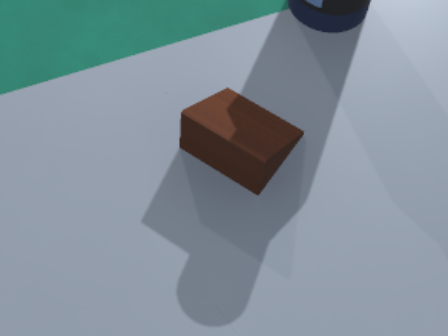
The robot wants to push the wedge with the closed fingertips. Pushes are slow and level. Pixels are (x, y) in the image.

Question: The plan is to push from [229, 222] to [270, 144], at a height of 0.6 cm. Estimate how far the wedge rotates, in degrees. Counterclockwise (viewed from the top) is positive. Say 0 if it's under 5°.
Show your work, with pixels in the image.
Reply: In the image, it goes mostly up.
The center of mass is at [237, 137]. Projected to the push's height, it's at [236, 143].
The push's line passes right of the center of mass.
Pushing up, right of the center of mass, turns it counterclockwise.
Answer: 53
